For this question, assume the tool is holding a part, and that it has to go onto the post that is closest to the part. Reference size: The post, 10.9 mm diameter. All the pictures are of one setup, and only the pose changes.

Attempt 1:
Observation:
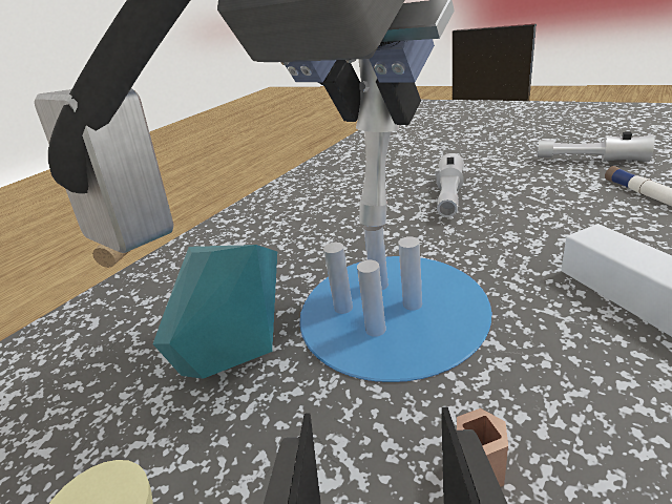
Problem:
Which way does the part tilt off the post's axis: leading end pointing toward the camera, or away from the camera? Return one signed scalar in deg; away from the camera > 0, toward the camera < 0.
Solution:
-7
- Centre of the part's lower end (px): (372, 221)
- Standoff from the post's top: 3 mm

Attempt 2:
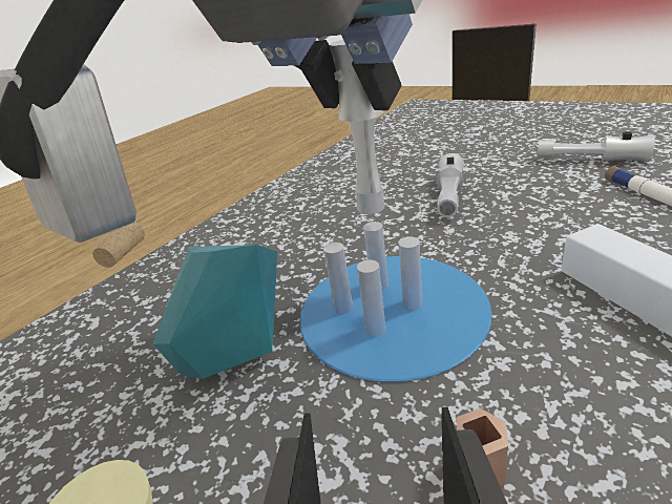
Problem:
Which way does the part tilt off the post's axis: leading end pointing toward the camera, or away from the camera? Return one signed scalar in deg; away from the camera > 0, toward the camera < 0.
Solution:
0
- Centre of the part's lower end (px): (371, 208)
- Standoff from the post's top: 11 mm

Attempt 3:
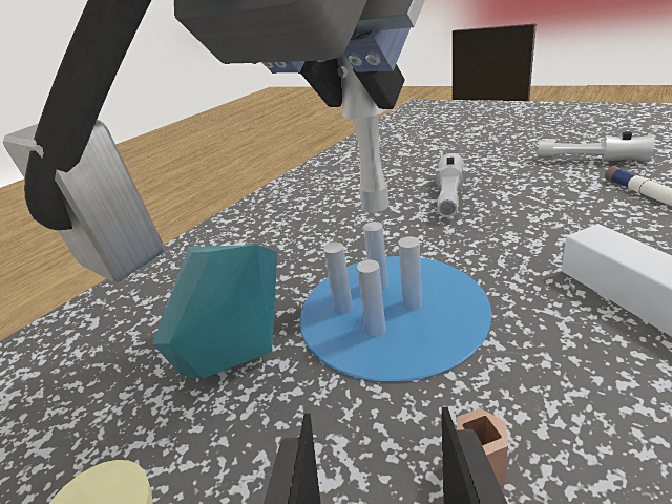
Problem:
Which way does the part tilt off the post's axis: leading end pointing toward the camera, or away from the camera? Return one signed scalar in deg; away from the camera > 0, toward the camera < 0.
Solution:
0
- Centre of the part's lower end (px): (375, 206)
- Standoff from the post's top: 13 mm

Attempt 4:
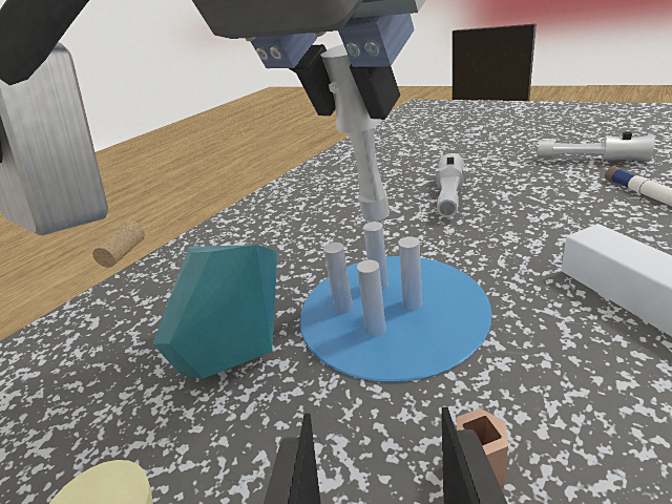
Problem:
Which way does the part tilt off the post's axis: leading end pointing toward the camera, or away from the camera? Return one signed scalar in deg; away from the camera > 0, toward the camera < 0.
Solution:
5
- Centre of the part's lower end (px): (375, 214)
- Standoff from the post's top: 10 mm
